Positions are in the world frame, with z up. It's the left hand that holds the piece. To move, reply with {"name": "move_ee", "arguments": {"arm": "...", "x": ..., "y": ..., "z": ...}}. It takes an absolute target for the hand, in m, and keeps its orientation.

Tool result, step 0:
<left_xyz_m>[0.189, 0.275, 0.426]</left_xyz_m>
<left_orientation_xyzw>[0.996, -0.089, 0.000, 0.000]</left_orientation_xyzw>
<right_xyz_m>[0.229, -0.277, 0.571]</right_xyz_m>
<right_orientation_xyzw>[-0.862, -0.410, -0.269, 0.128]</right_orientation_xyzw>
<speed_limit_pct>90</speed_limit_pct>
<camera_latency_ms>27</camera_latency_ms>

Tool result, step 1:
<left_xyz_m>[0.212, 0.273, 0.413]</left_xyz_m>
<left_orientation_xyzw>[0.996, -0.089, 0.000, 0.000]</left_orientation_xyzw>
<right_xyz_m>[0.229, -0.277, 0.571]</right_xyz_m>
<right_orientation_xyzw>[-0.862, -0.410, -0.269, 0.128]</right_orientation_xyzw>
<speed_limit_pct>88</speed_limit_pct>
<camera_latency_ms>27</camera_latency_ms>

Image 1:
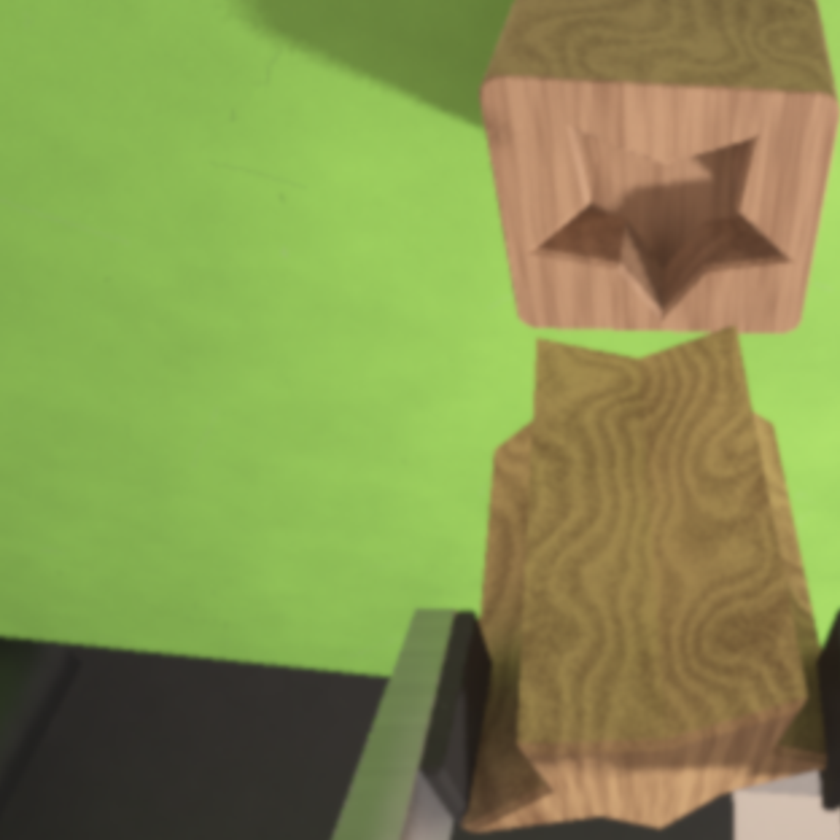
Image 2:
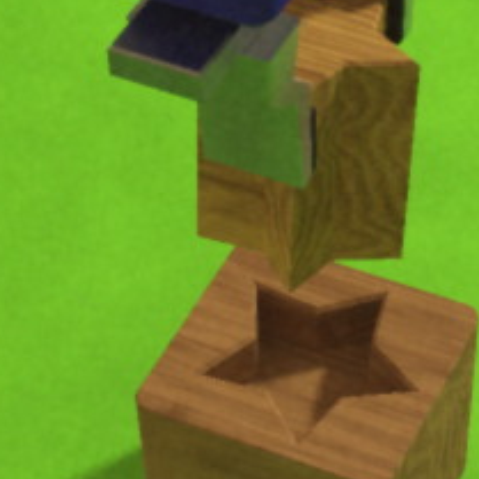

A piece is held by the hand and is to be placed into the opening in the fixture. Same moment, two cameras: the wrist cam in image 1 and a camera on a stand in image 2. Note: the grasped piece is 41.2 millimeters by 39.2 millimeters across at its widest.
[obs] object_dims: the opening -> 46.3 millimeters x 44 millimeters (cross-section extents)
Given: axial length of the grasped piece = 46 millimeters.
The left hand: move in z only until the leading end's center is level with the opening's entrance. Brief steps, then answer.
Now at [0.212, 0.273, 0.413]
Move by [0.000, 0.000, -0.039]
x: 0.212 + 0.000 = 0.212
y: 0.273 + 0.000 = 0.273
z: 0.413 - 0.039 = 0.374
Answer: {"name": "move_ee", "arguments": {"arm": "left", "x": 0.212, "y": 0.273, "z": 0.374}}
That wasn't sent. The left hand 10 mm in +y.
{"name": "move_ee", "arguments": {"arm": "left", "x": 0.212, "y": 0.283, "z": 0.413}}
